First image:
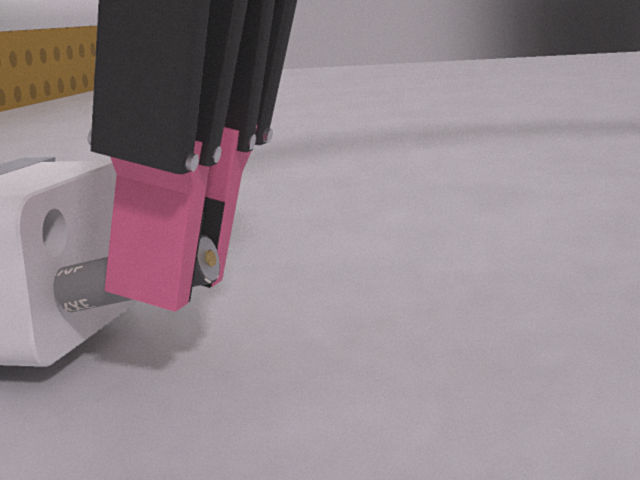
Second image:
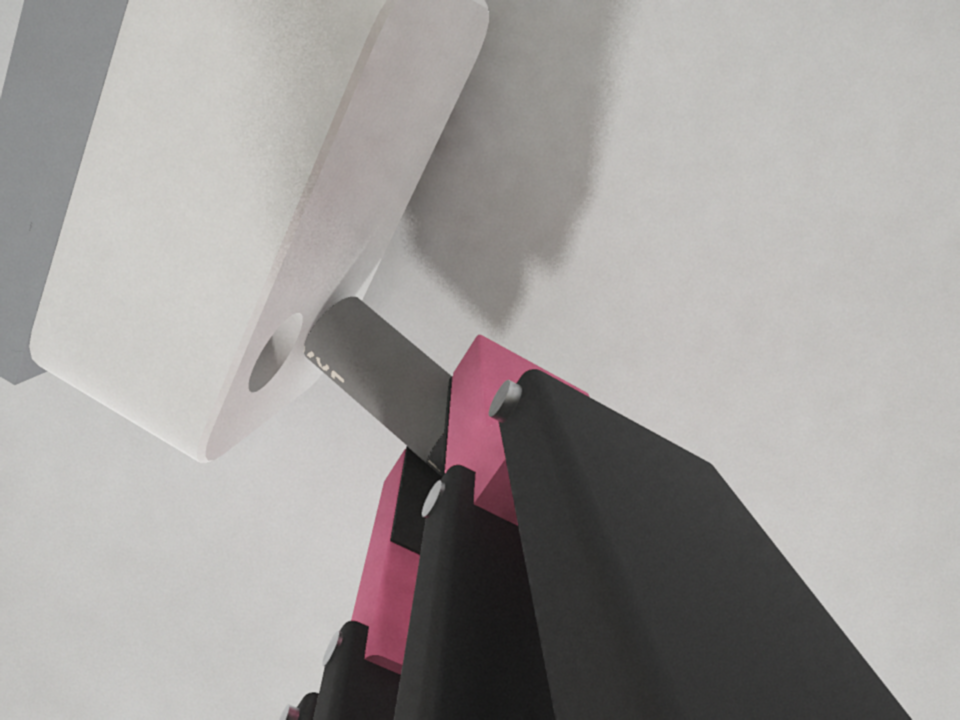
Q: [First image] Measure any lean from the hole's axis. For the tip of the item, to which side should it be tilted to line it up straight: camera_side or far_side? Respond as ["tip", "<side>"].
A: ["tip", "camera_side"]
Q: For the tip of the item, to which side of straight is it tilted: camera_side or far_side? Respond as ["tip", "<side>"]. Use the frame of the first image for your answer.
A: ["tip", "far_side"]
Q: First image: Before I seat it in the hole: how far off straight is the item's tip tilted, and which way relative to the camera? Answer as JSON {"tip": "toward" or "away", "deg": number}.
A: {"tip": "away", "deg": 8}
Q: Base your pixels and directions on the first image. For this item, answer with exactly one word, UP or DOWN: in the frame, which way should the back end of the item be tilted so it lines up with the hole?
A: DOWN
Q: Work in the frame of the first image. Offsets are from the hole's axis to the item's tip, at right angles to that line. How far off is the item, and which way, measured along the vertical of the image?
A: 17.5 mm toward the bottom
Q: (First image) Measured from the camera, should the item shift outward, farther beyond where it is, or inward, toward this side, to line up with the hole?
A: Inward
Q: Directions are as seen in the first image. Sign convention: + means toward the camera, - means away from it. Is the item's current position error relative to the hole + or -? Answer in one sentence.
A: The error is -.
